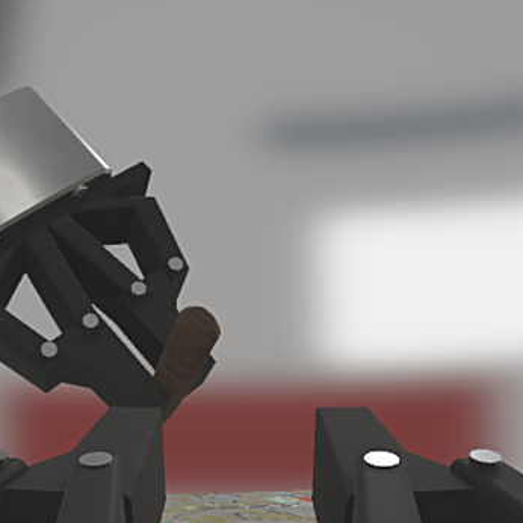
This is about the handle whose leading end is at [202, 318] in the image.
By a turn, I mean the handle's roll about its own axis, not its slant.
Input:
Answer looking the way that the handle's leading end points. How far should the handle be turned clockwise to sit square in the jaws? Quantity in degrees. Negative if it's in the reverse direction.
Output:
-9
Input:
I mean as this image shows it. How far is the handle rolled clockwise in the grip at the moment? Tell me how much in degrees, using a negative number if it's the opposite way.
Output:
-9
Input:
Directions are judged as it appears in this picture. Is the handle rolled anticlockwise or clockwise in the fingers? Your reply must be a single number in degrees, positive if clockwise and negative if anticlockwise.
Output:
-9
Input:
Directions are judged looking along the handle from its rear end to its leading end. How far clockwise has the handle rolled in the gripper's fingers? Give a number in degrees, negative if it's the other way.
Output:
9
